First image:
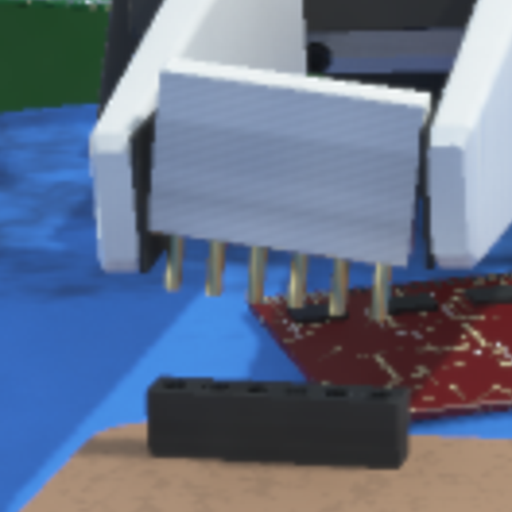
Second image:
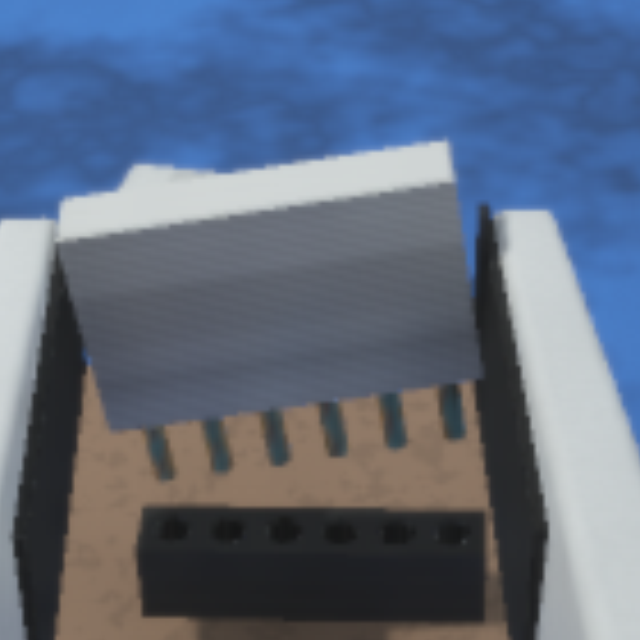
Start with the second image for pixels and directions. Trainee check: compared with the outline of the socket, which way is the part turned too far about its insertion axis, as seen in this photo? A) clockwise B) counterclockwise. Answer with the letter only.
B
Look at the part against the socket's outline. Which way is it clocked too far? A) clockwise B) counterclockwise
B
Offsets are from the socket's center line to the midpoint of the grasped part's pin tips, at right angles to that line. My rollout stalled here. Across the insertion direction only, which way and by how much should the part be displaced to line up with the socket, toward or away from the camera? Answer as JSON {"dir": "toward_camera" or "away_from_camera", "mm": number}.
{"dir": "away_from_camera", "mm": 1.7}
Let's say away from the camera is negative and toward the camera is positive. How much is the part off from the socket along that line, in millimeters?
+1.7 mm
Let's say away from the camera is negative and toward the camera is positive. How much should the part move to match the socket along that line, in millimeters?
-1.7 mm
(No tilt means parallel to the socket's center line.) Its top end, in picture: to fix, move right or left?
right
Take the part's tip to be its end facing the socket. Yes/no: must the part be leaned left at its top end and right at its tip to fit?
no
